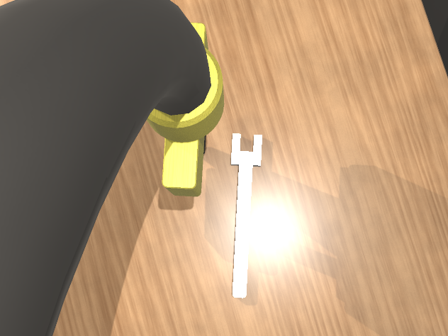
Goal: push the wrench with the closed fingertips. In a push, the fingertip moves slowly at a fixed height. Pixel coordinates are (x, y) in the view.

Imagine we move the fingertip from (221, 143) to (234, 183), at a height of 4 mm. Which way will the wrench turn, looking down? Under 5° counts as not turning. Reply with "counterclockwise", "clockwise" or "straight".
straight

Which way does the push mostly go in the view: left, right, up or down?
down
